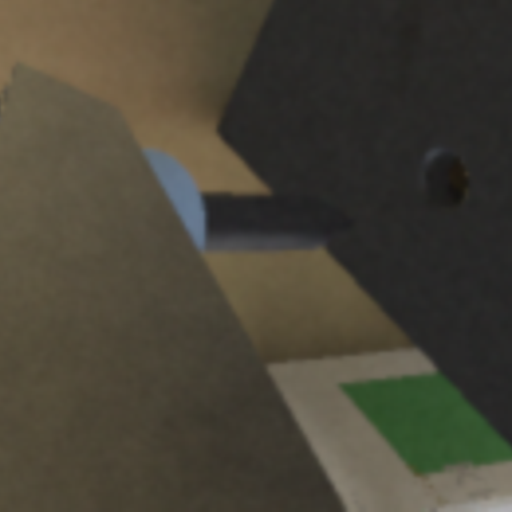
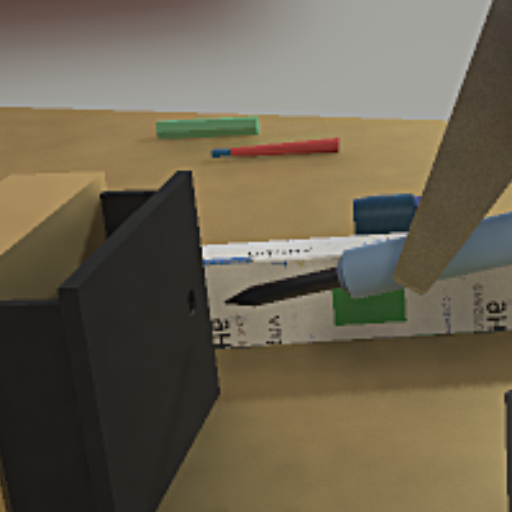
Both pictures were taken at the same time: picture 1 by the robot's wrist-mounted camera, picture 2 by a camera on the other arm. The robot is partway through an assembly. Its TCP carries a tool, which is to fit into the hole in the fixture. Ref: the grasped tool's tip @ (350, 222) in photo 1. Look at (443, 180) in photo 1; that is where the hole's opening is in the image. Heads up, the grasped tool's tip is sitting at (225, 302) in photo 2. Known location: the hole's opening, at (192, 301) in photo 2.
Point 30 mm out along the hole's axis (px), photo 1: (193, 158)
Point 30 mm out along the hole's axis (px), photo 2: (323, 298)
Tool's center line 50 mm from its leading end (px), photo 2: (430, 256)
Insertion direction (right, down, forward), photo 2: [-0.99, 0.02, 0.10]
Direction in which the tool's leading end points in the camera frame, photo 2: [-0.94, 0.17, 0.29]
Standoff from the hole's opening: 5.8 mm
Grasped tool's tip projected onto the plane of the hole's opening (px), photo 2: (200, 303)
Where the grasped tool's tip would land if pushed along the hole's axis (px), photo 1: (394, 225)

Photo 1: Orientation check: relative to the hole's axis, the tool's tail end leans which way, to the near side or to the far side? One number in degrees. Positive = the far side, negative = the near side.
-14

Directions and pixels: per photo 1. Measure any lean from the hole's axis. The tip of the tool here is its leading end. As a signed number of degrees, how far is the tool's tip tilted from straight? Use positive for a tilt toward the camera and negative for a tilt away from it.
-14°

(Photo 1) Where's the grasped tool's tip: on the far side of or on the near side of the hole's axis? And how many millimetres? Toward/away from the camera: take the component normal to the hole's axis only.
Far side, 6.0 mm

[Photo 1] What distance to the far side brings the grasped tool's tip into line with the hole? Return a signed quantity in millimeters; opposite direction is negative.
-6.0

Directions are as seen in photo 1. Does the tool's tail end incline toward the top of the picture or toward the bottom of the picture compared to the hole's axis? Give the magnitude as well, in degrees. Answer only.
Down, 2°

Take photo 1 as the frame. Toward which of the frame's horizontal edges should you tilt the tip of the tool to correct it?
Toward the bottom edge

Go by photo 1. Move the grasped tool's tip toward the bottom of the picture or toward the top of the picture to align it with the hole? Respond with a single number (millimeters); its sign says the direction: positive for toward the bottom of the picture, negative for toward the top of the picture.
-4.3

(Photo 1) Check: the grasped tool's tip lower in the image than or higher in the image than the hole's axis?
Lower
